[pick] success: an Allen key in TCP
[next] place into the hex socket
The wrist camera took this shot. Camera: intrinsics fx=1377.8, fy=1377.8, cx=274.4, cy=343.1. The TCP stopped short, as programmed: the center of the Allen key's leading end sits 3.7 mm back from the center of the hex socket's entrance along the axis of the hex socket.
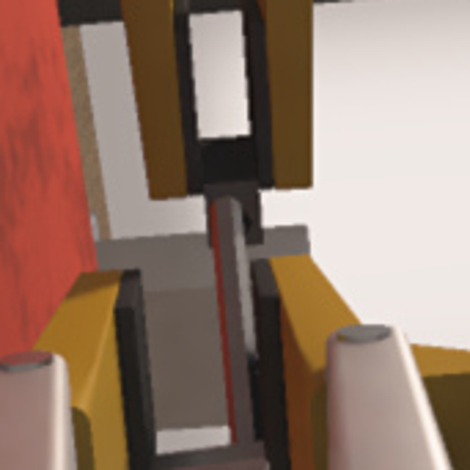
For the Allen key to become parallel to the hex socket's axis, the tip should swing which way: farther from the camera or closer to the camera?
farther
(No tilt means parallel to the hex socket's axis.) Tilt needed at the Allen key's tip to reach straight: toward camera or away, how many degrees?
Away, 31°
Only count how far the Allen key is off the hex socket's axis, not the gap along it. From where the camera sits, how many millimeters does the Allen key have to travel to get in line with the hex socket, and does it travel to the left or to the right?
1 mm, to the right
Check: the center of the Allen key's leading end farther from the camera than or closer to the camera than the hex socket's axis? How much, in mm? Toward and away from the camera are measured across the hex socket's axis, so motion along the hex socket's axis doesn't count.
closer, 5 mm
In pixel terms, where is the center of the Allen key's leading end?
(224, 204)
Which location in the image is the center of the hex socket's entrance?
(234, 224)
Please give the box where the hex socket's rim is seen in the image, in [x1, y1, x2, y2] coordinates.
[217, 209, 251, 238]
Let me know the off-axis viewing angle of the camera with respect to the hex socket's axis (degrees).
26°
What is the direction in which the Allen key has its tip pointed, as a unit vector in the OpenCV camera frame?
[-0.10, -0.88, 0.47]
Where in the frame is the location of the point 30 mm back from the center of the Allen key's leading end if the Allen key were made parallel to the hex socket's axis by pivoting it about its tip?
(237, 315)
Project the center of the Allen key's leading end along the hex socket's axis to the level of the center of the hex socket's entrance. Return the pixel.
(223, 192)
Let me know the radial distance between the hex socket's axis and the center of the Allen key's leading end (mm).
5 mm
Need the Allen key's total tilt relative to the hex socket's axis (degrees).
31°
